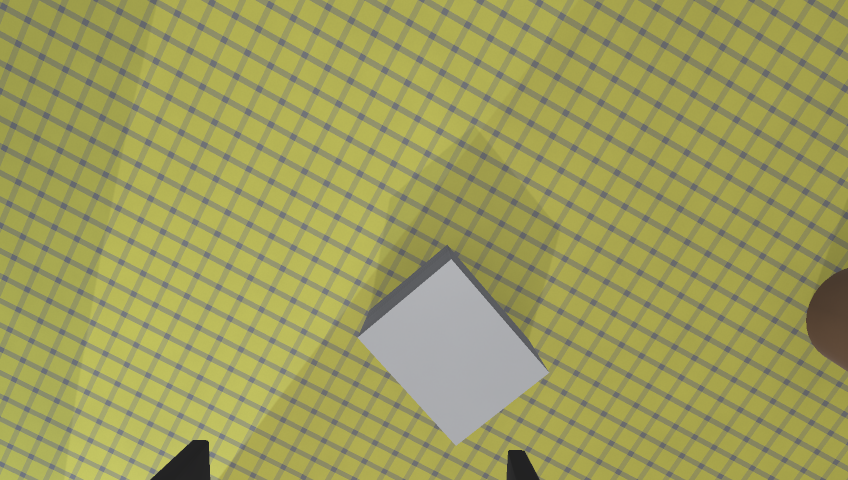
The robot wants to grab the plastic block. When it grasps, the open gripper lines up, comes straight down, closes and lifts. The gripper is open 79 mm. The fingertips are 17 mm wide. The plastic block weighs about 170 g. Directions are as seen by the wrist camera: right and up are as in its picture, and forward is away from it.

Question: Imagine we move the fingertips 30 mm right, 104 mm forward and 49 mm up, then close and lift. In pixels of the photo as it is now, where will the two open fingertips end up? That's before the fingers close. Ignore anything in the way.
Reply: (369, 263) and (529, 268)

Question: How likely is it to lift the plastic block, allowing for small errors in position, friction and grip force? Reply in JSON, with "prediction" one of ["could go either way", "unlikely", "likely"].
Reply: {"prediction": "unlikely"}
